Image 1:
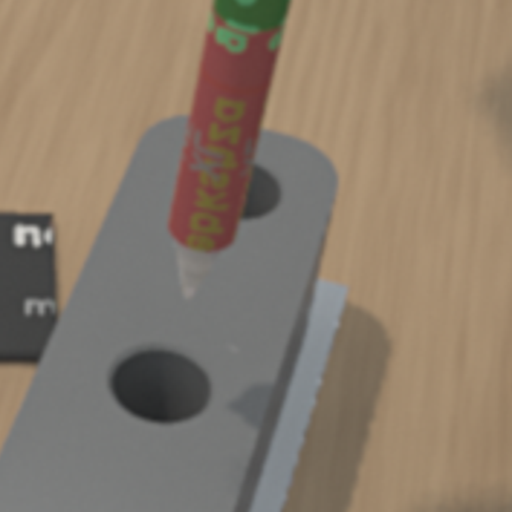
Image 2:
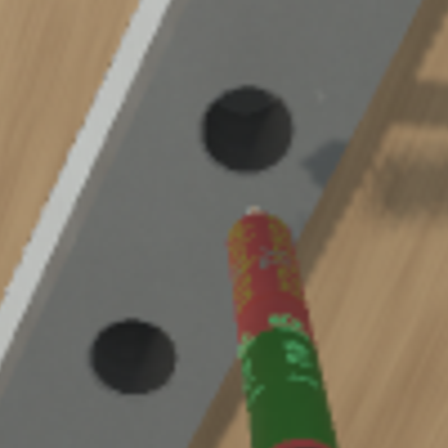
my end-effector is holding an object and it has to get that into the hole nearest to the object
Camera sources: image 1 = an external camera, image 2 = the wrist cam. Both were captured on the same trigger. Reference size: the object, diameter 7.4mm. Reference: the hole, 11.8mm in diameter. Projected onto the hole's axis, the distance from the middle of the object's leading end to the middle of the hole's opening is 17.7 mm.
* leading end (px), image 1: (187, 297)
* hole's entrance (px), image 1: (161, 382)
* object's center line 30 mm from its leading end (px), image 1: (233, 84)
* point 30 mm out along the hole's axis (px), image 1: (190, 194)
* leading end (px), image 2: (253, 208)
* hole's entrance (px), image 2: (248, 132)
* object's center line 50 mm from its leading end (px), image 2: (289, 415)
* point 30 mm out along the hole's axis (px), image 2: (251, 222)
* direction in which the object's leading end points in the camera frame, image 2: [-0.05, -0.27, 0.96]
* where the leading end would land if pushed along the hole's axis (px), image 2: (251, 156)
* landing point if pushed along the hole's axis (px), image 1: (170, 404)

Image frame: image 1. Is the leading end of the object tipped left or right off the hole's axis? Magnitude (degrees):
left, 2.5°

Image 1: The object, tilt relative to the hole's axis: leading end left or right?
left

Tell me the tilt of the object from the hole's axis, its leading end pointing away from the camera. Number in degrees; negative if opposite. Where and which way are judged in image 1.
-1.1

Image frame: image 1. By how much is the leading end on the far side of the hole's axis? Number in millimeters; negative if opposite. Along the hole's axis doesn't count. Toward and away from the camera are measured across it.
-3.2

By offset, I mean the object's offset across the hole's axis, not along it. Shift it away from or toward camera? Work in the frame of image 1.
Away
